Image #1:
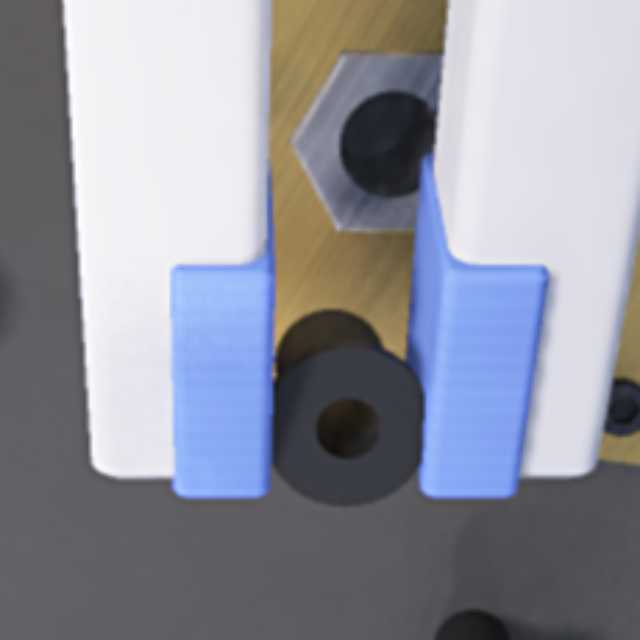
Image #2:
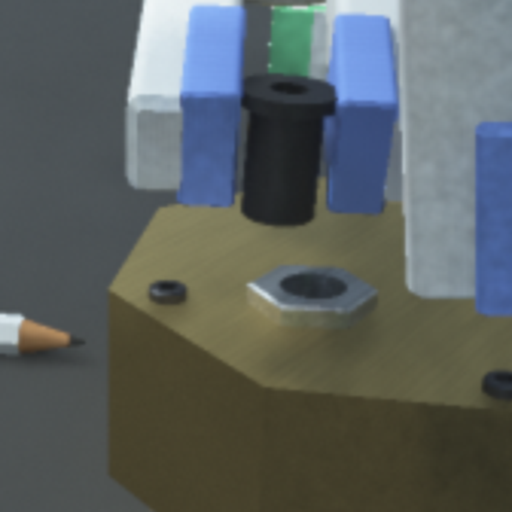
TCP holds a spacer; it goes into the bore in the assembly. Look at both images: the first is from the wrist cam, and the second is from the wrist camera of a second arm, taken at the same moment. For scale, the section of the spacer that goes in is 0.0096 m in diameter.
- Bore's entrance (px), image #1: [392, 145]
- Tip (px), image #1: [329, 362]
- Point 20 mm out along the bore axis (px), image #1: [417, 180]
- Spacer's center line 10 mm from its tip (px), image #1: [340, 400]
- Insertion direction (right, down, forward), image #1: [0.00, -0.31, 0.95]
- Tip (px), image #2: [277, 212]
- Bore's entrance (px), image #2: [313, 285]
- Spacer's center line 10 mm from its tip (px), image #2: [284, 138]
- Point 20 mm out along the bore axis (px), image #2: [323, 151]
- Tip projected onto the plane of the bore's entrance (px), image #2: [270, 329]
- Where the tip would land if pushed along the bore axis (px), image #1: [318, 316]

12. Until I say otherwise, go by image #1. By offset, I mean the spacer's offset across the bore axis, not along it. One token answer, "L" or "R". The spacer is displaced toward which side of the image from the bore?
L

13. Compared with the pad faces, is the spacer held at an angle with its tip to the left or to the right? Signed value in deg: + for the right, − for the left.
-1.2

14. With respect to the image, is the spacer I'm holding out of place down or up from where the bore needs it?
down
